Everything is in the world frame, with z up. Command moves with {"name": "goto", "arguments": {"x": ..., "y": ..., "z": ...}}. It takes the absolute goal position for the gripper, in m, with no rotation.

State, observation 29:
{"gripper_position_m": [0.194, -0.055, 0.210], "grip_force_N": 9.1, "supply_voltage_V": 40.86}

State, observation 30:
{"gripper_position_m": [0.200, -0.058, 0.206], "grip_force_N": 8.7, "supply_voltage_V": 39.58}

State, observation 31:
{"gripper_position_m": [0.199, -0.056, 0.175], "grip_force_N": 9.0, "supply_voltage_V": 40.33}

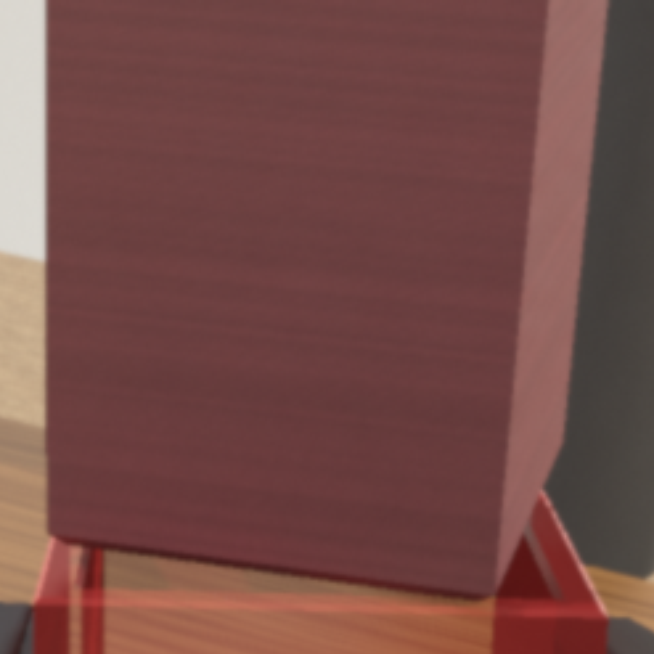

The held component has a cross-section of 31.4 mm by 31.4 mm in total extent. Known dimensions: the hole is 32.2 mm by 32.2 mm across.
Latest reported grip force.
9.0 N
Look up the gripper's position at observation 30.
[0.200, -0.058, 0.206]
